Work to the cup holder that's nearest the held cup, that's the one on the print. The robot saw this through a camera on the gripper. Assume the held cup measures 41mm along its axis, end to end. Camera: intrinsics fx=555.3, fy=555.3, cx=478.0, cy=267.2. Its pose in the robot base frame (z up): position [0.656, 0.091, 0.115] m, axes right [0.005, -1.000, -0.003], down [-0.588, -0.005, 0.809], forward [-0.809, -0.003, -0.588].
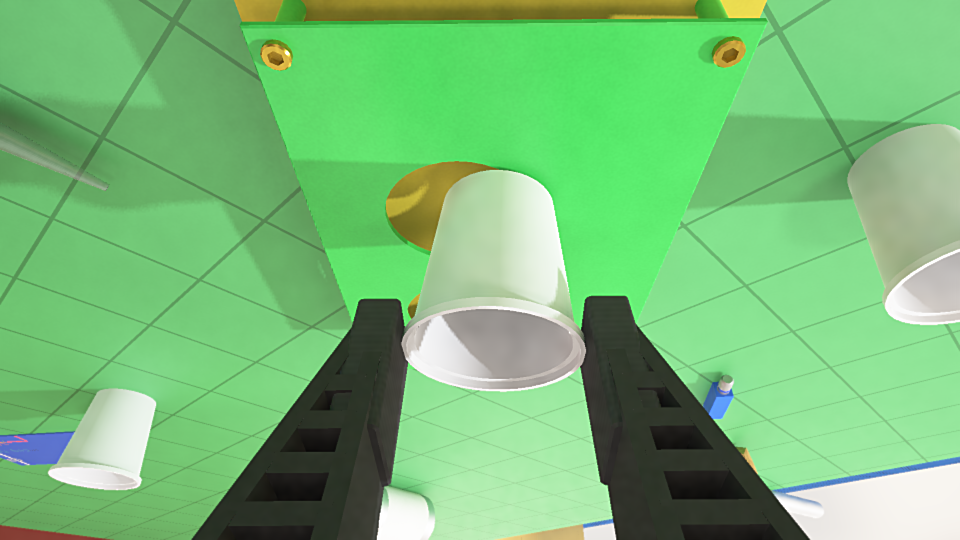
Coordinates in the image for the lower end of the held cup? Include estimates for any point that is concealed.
(498, 209)

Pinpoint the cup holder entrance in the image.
(459, 216)

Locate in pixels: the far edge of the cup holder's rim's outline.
(461, 260)

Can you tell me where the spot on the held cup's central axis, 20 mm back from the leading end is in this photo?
(495, 274)

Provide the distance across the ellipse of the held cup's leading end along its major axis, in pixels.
110

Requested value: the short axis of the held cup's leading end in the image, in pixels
73

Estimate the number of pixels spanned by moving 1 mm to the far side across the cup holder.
2.5

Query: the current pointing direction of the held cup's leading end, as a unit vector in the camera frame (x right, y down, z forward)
[0.05, -0.81, 0.58]

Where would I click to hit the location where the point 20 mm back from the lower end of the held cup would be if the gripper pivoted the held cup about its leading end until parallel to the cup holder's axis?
(499, 273)

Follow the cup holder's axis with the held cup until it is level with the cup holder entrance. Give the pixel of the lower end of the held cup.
(498, 206)

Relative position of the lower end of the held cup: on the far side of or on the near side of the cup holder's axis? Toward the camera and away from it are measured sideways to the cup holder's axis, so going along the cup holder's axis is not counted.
Near side

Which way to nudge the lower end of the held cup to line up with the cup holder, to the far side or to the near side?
Far side

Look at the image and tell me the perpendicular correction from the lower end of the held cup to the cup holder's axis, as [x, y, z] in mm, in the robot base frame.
[-3.9, 9.9, 0.0]

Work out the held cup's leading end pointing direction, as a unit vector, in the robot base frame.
[0.01, -0.04, -1.00]

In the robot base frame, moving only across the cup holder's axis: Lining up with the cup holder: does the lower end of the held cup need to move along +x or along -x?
-x

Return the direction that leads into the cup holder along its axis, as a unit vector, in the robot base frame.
[0.00, 0.00, -1.00]

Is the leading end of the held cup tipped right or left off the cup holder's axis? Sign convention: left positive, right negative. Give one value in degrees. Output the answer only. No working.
-3

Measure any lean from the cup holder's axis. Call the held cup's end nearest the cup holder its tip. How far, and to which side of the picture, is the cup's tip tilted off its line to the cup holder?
3° to the right

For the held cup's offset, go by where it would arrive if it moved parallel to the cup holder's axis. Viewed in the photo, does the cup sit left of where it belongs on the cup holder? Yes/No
No

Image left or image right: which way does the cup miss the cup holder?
Image right

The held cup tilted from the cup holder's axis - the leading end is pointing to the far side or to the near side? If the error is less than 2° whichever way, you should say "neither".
neither

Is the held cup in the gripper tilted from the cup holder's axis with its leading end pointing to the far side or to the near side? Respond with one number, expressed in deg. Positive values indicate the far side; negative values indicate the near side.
0

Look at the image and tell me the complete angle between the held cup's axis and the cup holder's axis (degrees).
3
